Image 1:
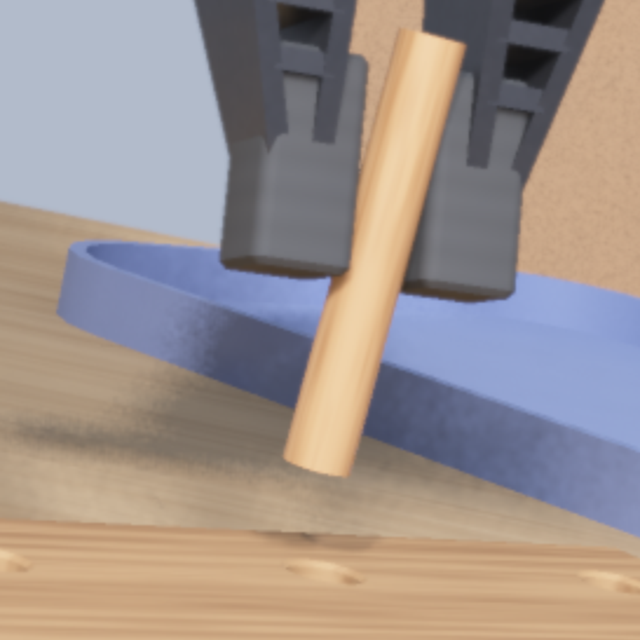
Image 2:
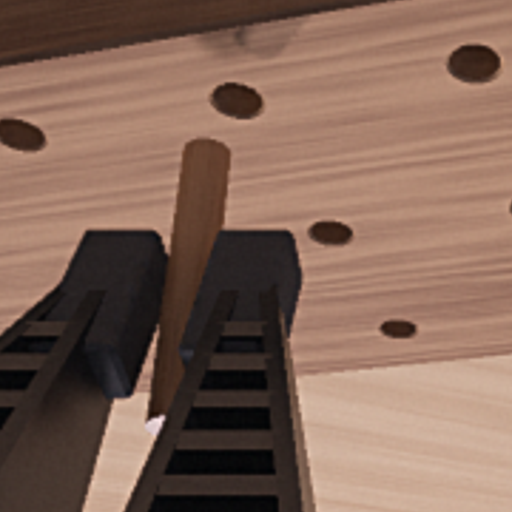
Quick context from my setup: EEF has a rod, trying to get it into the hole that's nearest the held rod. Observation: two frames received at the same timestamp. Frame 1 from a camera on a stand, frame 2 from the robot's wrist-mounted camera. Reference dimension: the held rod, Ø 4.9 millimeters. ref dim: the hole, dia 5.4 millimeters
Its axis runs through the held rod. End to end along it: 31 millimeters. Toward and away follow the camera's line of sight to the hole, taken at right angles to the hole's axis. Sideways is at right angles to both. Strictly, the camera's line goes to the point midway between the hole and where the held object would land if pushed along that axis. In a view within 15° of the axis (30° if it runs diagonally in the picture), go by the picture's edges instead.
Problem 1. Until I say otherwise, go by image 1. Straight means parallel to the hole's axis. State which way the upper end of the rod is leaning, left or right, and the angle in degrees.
Right, 4 degrees

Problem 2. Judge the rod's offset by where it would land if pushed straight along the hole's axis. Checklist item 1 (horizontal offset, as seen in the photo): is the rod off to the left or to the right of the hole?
Left

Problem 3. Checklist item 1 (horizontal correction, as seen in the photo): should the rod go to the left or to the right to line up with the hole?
Right

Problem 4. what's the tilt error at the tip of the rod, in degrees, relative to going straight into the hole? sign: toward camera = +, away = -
+2°
